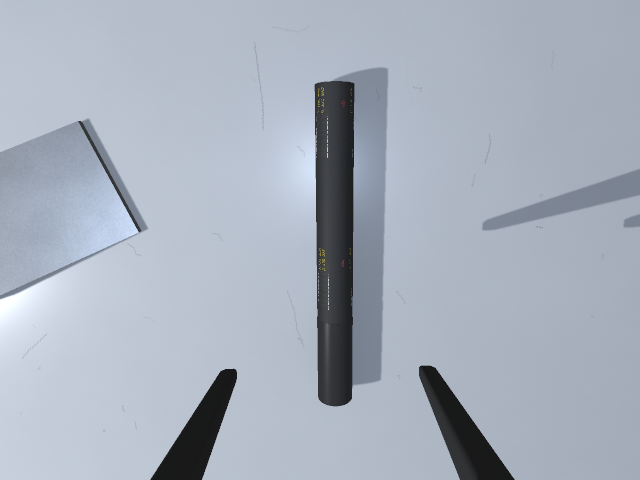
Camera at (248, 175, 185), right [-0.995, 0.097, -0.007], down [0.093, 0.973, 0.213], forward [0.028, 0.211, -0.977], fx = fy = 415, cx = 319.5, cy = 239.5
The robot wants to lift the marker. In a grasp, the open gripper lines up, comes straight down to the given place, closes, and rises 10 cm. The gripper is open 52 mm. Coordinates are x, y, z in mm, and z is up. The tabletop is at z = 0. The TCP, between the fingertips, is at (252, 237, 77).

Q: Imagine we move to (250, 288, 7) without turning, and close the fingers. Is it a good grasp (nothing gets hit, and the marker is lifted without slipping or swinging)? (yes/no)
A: yes

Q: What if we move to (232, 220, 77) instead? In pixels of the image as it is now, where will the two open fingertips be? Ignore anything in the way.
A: (301, 313) and (489, 310)
